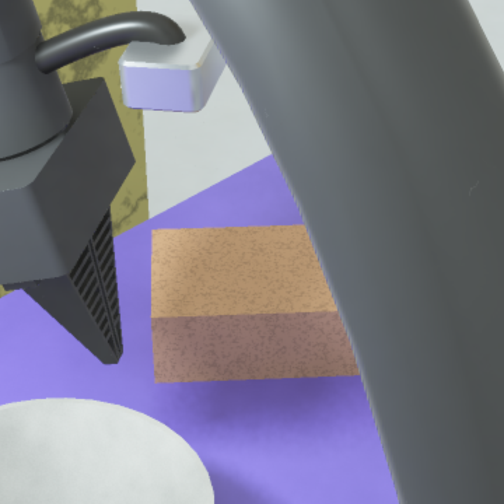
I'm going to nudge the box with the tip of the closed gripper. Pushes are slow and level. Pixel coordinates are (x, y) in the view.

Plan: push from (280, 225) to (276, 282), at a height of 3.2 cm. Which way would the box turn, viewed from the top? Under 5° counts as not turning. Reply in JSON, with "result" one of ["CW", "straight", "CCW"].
{"result": "straight"}
